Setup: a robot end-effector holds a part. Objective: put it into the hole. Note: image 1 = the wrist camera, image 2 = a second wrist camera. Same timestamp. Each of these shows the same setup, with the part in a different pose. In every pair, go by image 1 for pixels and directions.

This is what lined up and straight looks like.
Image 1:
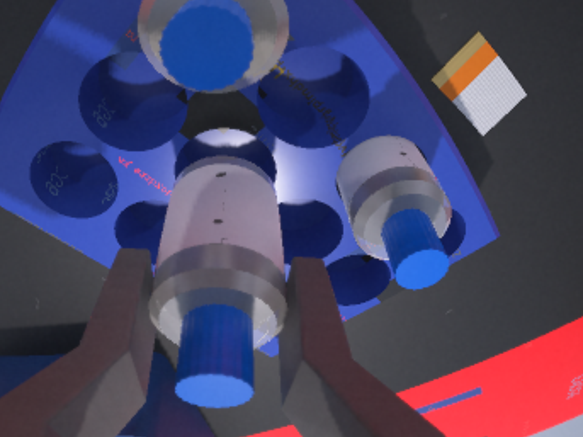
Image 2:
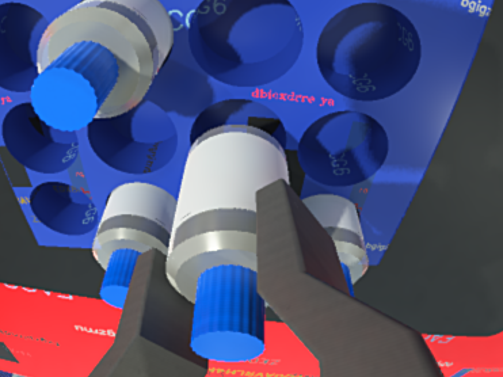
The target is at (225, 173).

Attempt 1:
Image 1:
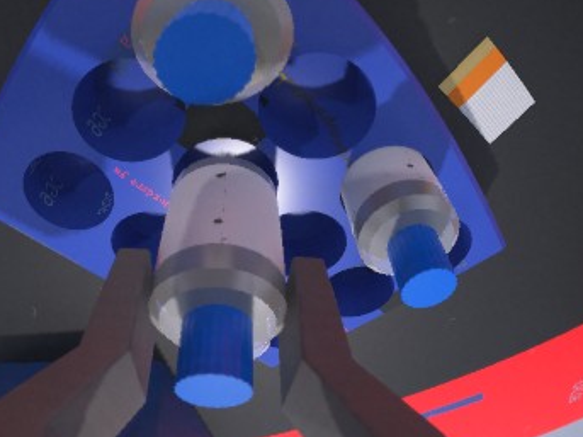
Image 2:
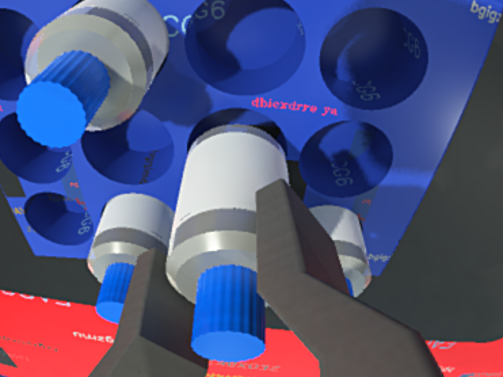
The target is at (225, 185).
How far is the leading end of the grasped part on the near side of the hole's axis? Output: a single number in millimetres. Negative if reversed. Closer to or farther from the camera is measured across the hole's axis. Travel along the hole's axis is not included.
0.0
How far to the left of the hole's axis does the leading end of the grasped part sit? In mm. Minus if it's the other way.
0.0
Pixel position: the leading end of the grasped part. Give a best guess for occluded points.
(224, 195)
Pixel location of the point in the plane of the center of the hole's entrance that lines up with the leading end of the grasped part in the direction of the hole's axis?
(225, 185)

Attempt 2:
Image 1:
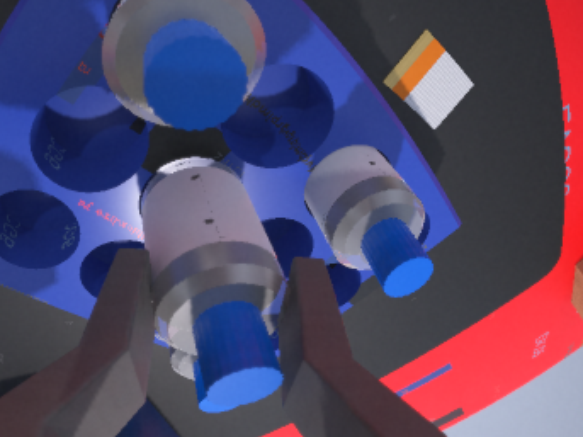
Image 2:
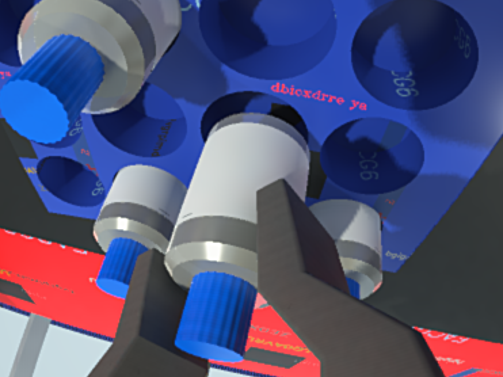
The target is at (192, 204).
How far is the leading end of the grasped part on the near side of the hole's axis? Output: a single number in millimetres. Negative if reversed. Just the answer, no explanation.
2.5
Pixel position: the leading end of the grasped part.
(192, 199)
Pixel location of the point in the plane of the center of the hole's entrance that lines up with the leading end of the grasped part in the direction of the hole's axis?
(191, 195)

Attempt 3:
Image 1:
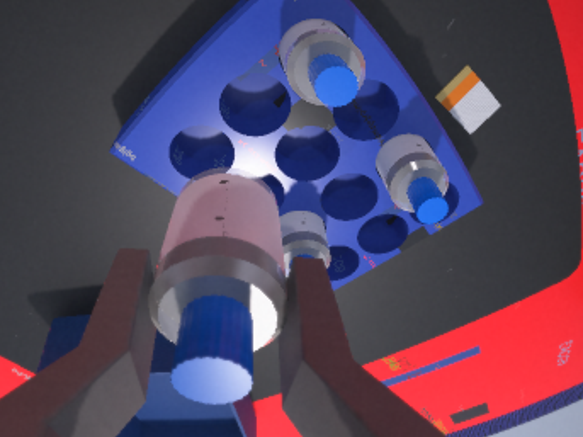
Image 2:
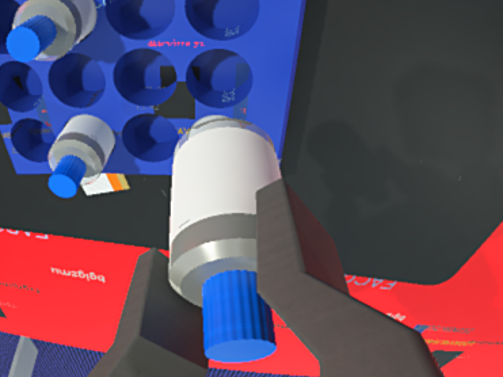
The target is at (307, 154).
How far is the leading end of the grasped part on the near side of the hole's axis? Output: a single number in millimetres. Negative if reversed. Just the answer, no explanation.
22.7
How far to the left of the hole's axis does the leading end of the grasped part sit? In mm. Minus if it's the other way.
24.8
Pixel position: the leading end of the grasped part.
(227, 209)
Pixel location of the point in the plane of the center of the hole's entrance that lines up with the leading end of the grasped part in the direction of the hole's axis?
(231, 108)

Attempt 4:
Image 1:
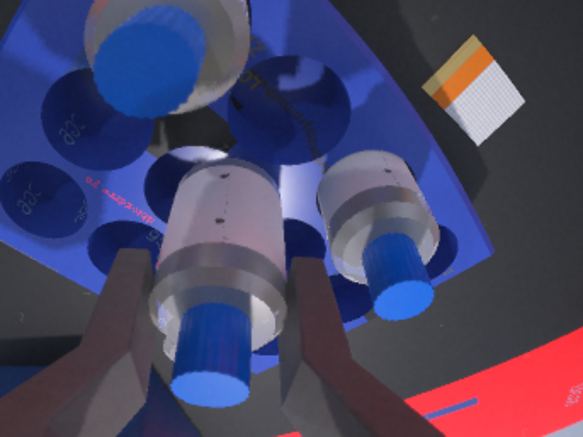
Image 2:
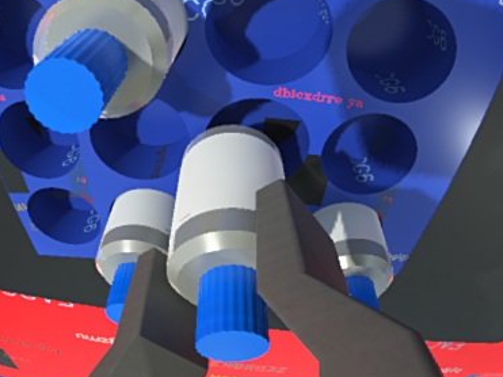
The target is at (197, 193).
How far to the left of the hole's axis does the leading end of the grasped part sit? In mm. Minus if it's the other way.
-7.2
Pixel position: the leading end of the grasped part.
(228, 197)
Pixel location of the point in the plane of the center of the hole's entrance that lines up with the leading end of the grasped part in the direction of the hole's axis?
(228, 194)
